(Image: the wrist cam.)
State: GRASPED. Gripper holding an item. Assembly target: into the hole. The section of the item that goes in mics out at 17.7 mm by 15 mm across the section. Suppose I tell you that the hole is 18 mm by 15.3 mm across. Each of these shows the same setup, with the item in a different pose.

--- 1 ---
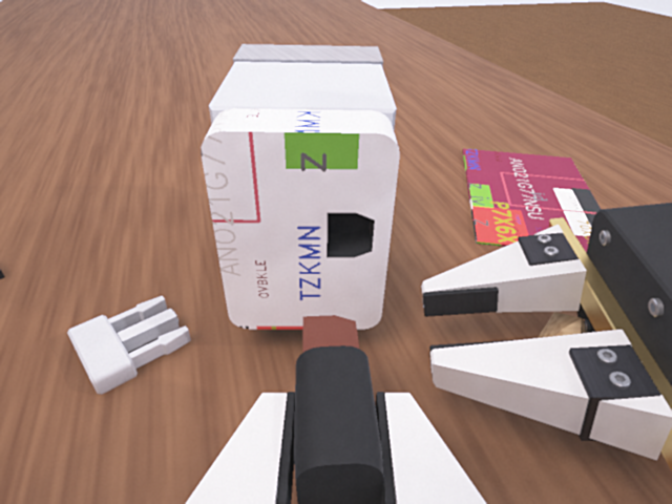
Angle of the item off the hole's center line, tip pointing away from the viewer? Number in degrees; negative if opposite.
2
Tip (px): (329, 336)
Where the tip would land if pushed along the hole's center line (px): (329, 271)
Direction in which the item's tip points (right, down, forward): [-0.06, -0.58, 0.81]

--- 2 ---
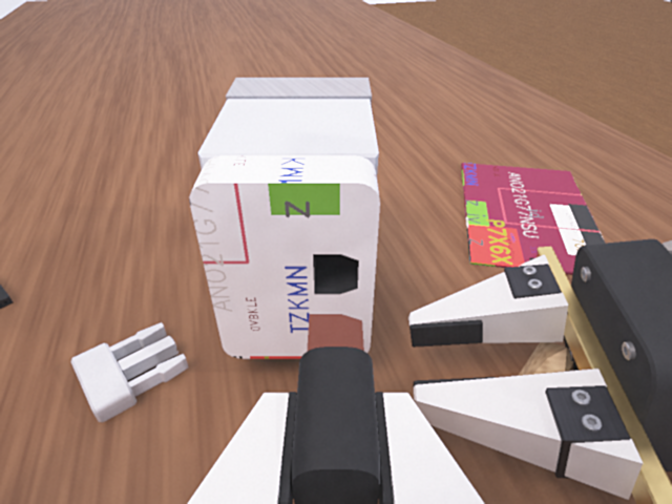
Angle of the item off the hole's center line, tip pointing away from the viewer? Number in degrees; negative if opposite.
0
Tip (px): (336, 334)
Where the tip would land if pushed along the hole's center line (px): (336, 274)
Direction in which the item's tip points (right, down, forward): [0.00, -0.61, 0.79]

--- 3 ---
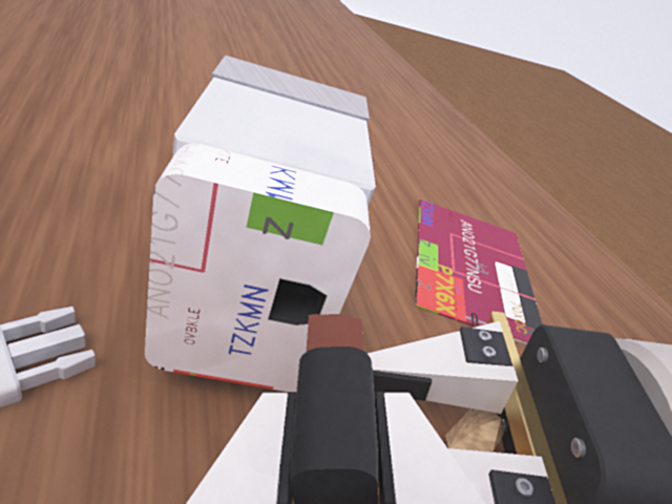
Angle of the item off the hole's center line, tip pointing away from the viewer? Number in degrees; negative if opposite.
0
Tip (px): (337, 334)
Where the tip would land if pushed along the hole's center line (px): (337, 311)
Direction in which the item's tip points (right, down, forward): [0.01, -0.61, 0.79]

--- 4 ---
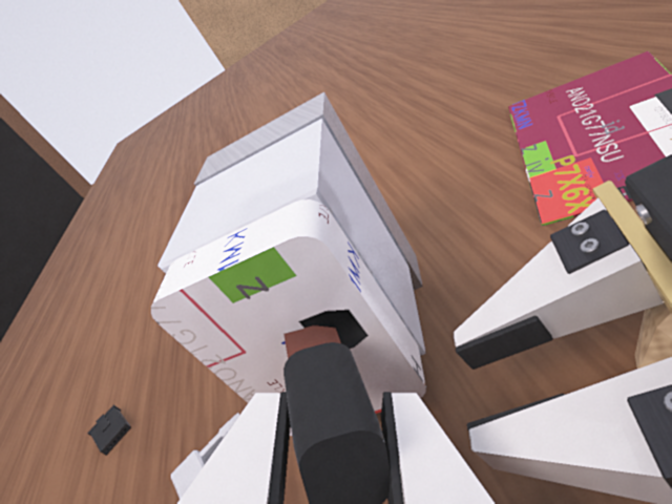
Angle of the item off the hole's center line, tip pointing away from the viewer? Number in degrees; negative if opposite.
16
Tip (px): (314, 351)
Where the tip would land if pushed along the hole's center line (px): (314, 343)
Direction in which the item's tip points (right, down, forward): [-0.19, -0.37, 0.91]

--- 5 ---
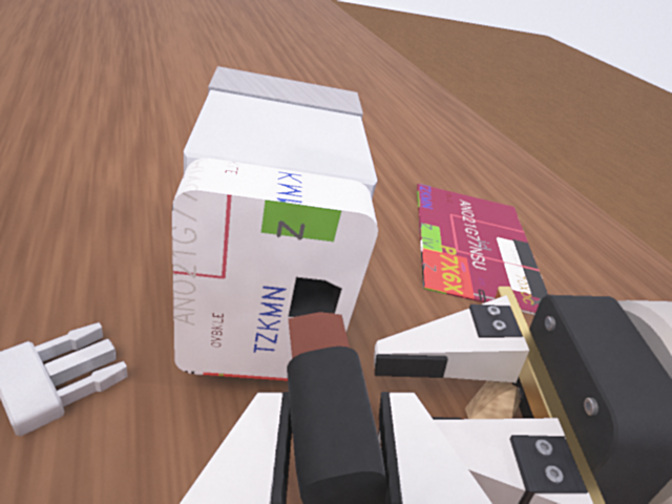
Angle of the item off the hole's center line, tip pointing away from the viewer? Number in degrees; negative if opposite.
-2
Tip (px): (318, 332)
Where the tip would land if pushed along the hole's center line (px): (317, 292)
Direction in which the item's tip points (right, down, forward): [-0.16, -0.64, 0.75]

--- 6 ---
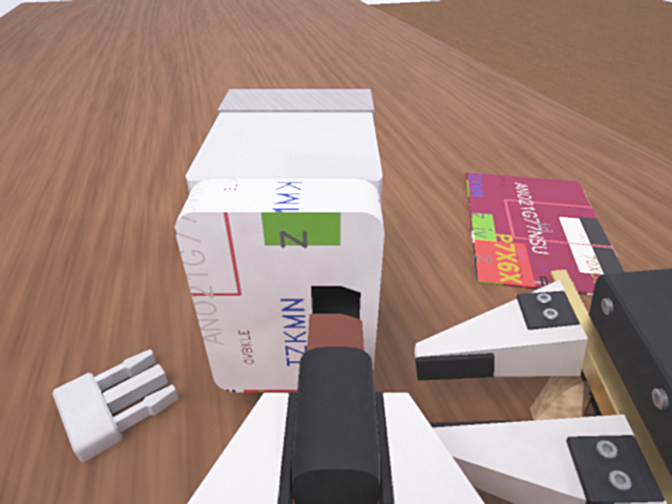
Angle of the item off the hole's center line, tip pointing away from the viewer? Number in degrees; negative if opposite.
0
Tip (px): (336, 334)
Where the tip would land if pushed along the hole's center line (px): (335, 307)
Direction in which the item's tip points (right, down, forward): [0.00, -0.61, 0.79]

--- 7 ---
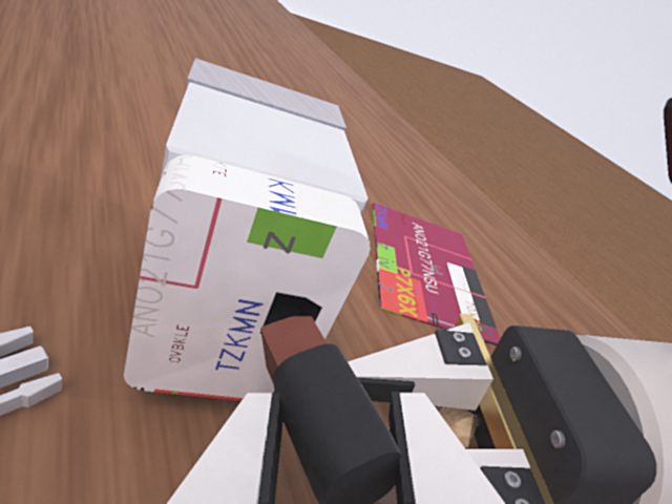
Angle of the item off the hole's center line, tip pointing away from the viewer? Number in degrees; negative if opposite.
-1
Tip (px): (287, 338)
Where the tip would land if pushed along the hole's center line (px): (286, 317)
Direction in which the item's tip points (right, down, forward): [-0.43, -0.58, 0.69]

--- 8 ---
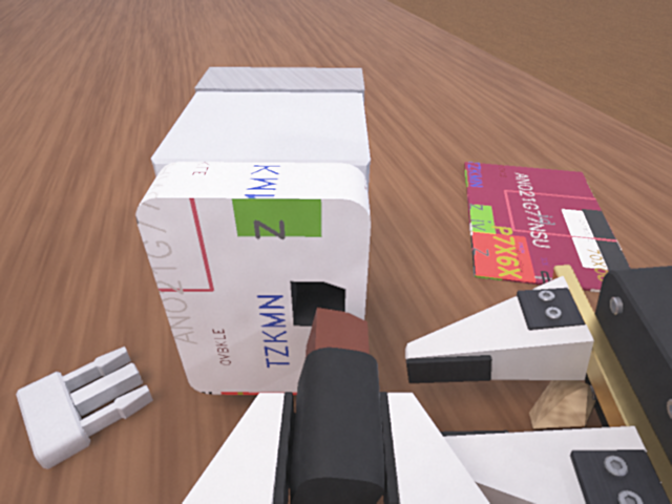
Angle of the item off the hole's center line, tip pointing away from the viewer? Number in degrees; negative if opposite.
-3
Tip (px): (336, 330)
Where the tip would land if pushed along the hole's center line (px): (336, 323)
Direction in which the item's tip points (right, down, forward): [0.01, -0.67, 0.74]
